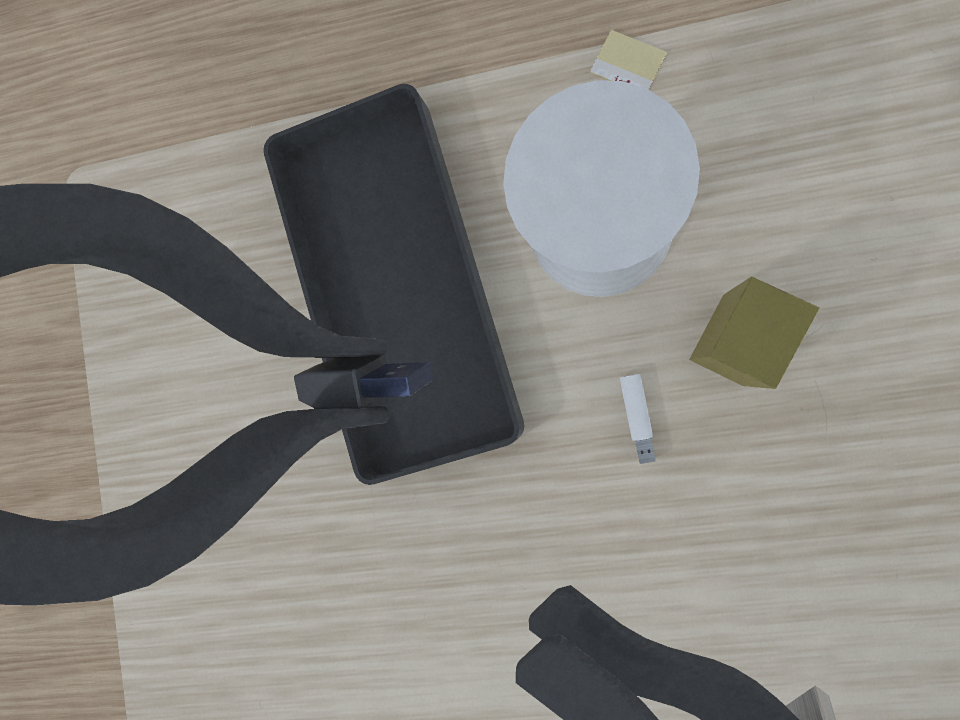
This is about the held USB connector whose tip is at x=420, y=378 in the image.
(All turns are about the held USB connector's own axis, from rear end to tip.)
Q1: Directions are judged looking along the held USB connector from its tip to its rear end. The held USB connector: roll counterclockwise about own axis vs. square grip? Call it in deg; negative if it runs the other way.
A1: 16
